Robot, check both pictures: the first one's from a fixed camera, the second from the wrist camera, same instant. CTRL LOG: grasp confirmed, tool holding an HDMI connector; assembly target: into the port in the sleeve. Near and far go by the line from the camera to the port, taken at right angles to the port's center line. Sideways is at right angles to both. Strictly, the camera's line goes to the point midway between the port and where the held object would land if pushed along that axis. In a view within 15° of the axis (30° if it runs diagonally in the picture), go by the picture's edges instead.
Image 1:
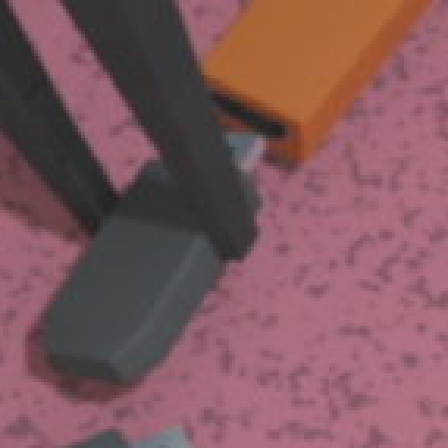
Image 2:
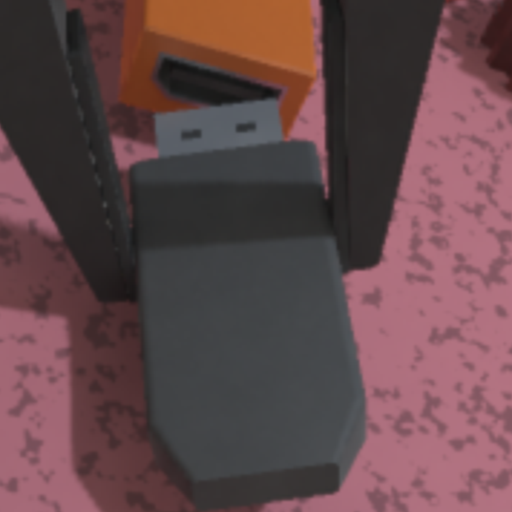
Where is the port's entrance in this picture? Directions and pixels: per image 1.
(249, 117)

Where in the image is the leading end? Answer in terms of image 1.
(231, 139)

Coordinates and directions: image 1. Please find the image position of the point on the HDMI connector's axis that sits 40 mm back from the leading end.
(113, 322)

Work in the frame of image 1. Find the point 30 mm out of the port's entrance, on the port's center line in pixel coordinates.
(145, 244)

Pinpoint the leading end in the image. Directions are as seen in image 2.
(217, 119)

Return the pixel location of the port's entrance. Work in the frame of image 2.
(217, 89)

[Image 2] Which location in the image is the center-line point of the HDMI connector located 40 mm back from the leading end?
(255, 404)

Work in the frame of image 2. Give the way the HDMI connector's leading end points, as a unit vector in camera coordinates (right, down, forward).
[-0.12, -0.82, 0.57]

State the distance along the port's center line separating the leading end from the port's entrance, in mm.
5.2 mm

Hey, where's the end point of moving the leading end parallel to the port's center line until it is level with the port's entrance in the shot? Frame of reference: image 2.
(217, 90)

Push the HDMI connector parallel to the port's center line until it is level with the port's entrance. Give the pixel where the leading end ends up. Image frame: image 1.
(249, 118)

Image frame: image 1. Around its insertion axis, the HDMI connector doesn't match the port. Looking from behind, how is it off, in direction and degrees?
Counter-clockwise by 24°

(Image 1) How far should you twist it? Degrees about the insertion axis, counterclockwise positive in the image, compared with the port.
-24

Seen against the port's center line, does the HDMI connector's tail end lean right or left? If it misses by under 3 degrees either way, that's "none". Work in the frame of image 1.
Right

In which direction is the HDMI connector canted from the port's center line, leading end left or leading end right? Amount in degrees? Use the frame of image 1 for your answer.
Left, 5 degrees

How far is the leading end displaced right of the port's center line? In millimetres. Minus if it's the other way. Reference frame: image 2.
0.0

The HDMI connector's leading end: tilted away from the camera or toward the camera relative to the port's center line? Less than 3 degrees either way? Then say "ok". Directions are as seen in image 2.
ok
